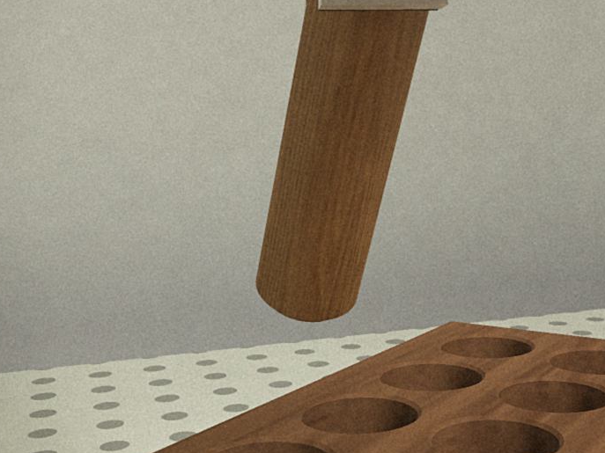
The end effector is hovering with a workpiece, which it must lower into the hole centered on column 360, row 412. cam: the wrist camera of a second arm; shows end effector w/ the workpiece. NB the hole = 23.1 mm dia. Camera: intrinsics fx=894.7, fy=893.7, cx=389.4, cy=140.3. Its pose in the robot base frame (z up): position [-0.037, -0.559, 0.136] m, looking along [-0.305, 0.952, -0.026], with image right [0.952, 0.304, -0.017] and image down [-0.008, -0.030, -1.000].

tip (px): [305, 295]
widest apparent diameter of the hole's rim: 116 px
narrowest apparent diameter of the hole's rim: 38 px
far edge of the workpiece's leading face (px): [309, 271]
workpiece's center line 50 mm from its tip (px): [355, 65]
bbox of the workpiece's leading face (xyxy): [264, 270, 345, 322]
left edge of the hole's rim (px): [301, 414]
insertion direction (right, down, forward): [0.02, 1.00, 0.03]
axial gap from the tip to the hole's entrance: 23.7 mm
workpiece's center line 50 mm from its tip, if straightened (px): [300, 40]
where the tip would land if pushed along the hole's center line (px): [307, 414]
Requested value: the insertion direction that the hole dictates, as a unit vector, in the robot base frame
[0.00, 0.00, -1.00]
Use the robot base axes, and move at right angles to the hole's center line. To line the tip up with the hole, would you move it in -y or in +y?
+y
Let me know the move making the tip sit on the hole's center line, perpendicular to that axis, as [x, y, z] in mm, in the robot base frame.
[9.6, 4.0, 0.0]
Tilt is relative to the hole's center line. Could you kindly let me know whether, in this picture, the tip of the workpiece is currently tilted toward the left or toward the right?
The tip is tilted toward the left.
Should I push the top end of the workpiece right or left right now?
Left
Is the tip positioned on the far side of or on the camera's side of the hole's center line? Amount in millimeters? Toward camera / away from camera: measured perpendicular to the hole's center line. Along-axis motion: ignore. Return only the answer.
camera's side, 0.2 mm
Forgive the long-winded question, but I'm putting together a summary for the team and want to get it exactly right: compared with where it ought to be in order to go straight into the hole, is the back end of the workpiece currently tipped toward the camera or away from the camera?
Toward
